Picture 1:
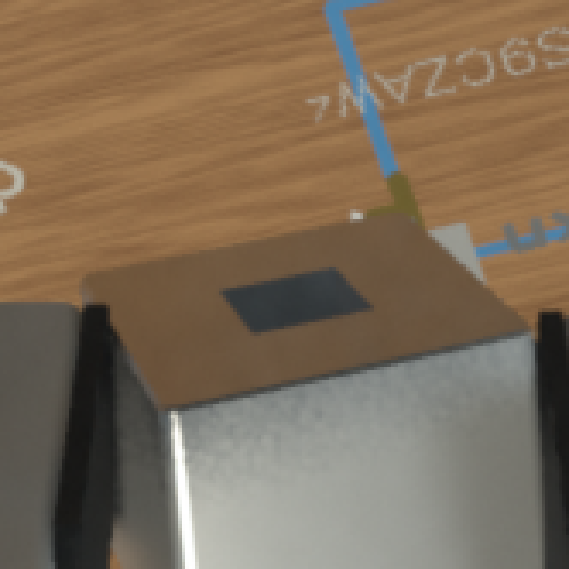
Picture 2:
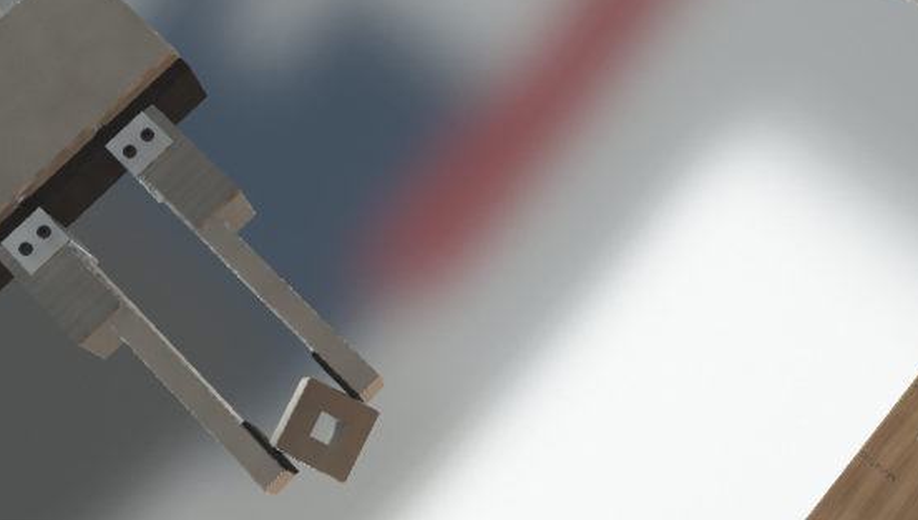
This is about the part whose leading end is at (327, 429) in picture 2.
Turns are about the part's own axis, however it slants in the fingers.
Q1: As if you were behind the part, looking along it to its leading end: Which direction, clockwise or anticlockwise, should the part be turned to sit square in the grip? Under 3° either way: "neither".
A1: anticlockwise

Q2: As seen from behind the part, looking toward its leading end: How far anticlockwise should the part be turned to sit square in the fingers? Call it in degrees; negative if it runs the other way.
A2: 18

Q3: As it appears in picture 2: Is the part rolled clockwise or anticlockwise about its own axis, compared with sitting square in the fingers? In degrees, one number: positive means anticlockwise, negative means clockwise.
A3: 18

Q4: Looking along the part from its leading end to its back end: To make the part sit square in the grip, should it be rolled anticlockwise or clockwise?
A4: clockwise
